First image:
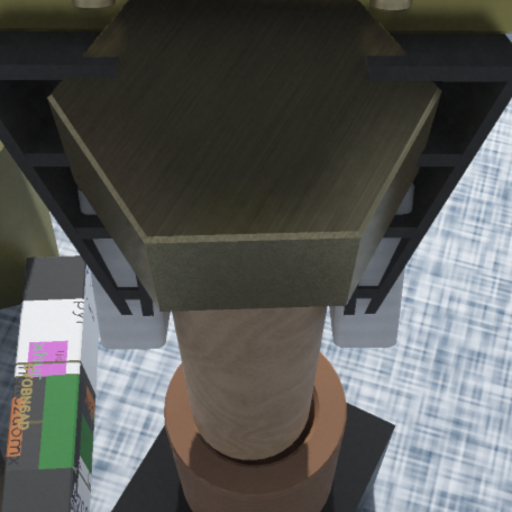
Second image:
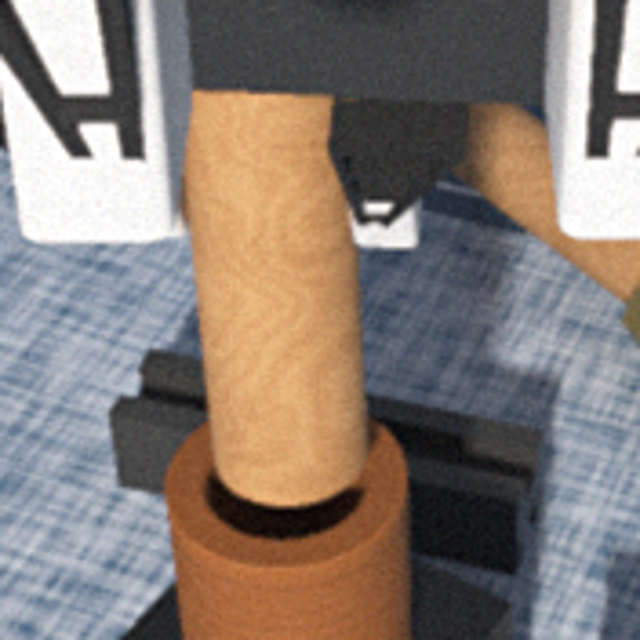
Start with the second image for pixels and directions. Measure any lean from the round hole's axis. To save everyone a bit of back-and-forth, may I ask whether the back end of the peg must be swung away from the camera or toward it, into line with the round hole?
Toward
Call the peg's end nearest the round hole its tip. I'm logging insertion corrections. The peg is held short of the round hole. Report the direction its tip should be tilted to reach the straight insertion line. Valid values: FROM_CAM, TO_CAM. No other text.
FROM_CAM
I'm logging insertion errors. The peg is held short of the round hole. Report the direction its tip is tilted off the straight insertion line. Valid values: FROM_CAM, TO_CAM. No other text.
TO_CAM
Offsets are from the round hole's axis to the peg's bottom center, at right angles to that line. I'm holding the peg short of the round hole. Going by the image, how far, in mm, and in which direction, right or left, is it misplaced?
1.2 mm, right
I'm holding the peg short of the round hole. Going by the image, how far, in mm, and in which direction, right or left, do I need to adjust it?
1.2 mm, left
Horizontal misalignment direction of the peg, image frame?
right
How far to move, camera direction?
1.0 mm toward the camera.
